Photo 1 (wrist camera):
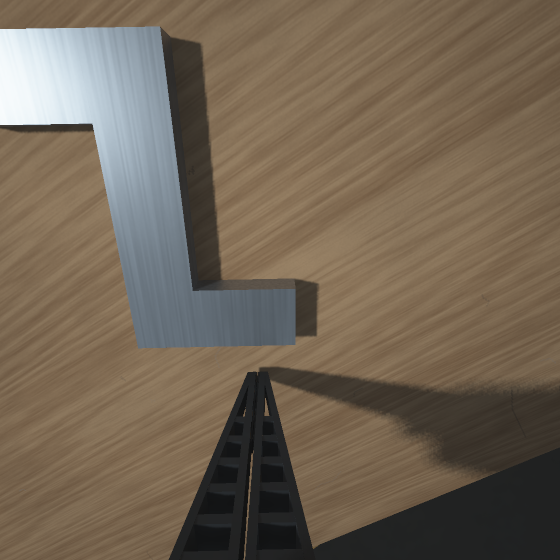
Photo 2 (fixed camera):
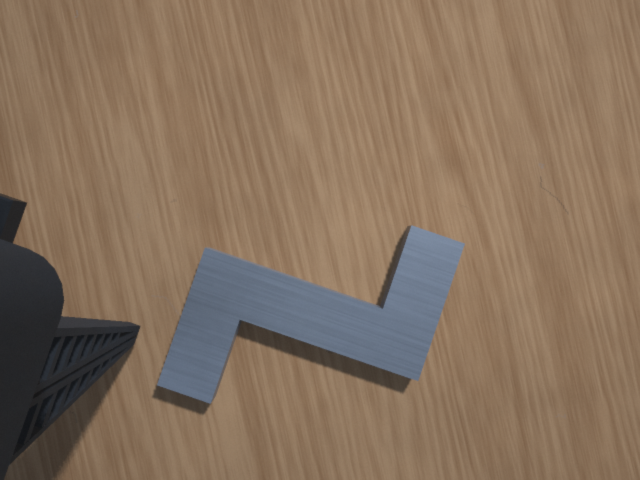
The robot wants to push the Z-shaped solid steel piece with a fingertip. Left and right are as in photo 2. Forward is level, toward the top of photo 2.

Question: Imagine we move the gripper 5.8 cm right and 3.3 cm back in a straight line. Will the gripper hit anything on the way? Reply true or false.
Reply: true
